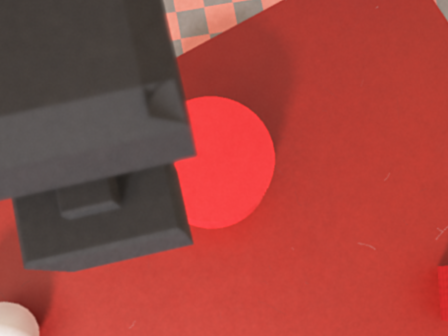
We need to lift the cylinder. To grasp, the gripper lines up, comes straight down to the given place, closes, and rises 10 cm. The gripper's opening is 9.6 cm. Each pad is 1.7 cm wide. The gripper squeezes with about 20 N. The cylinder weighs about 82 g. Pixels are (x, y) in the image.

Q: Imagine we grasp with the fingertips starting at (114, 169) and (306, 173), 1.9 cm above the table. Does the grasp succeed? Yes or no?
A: Yes
